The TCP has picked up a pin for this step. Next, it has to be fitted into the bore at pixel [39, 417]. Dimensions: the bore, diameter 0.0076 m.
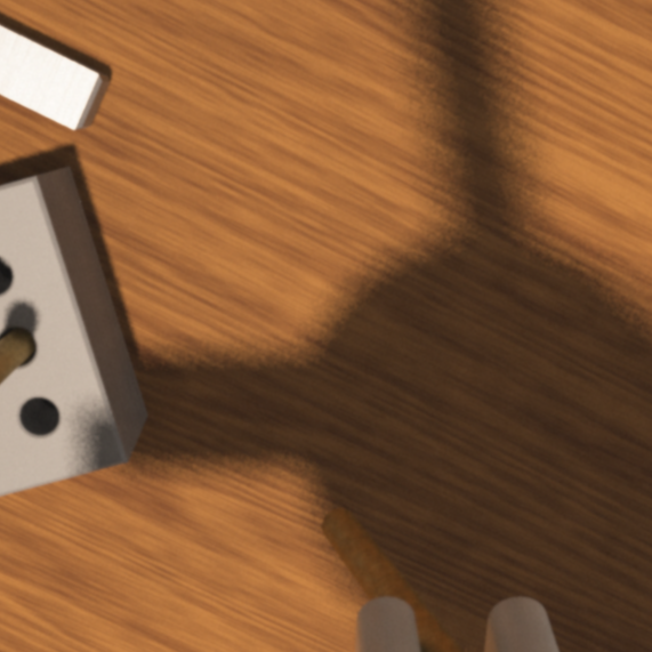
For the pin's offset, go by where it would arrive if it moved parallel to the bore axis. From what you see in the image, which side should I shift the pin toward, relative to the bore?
The left
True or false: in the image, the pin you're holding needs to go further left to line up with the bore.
True
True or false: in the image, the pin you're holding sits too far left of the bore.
False
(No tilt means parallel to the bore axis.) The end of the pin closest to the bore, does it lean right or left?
It leans left.
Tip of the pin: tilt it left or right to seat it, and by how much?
Right by 12°
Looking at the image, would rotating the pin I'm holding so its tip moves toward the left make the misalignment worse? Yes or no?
Yes
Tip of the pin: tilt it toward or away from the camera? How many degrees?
Toward, 4°
